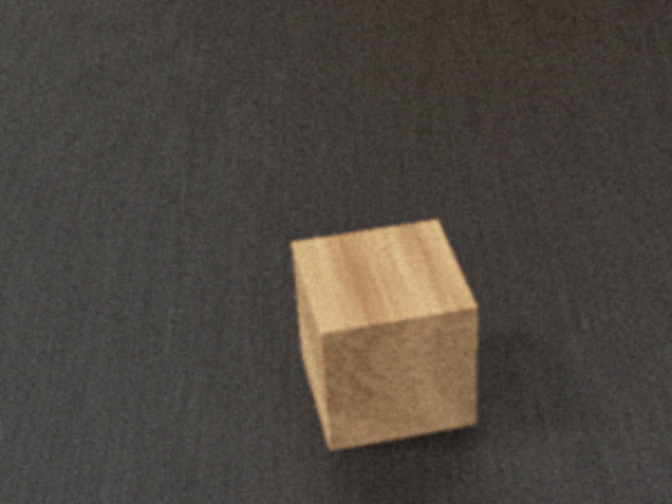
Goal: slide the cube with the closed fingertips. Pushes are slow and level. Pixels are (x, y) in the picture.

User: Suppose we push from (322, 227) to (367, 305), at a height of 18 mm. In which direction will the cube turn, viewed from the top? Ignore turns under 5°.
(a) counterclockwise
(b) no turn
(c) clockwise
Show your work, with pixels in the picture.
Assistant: In the picture, it goes mostly down.
The center of mass is at (384, 333). Projected to the push's height, it's at (384, 328).
The push's line passes through the center of mass.
Pushing down, through the center of mass, slides it with almost no turn.
Answer: b
